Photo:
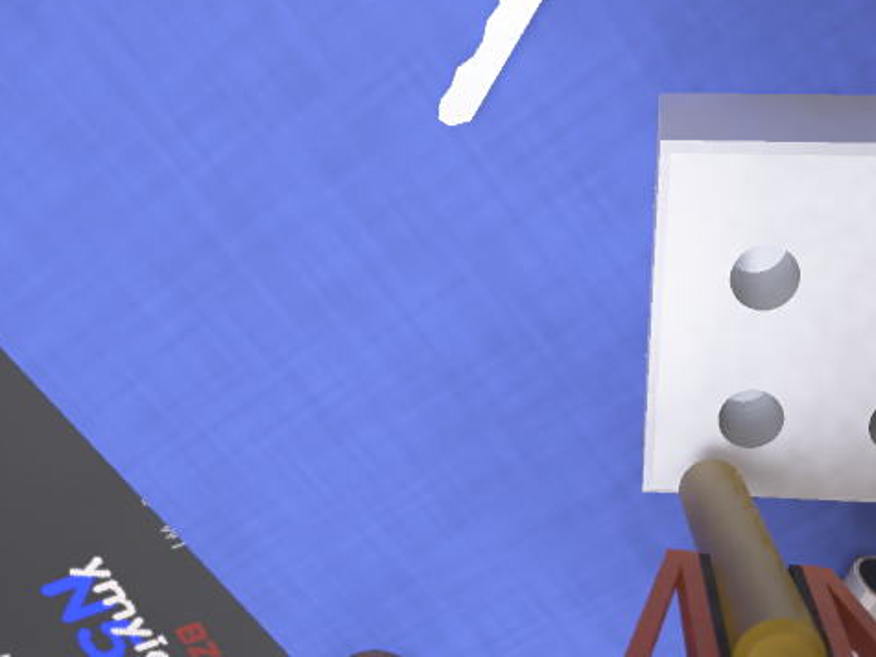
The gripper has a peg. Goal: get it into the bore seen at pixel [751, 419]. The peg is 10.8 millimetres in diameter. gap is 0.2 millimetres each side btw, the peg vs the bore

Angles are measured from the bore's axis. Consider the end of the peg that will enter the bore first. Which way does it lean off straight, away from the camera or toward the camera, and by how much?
Away from the camera, 10°
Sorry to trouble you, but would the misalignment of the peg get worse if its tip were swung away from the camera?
Yes
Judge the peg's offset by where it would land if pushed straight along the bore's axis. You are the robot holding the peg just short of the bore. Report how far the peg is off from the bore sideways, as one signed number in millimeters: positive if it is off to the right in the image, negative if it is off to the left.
-8 mm
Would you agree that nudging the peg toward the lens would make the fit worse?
No
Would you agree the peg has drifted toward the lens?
No
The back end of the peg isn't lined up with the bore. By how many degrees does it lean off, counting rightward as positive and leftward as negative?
+6°
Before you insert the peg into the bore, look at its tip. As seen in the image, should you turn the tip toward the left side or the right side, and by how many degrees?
The right side, 6 degrees
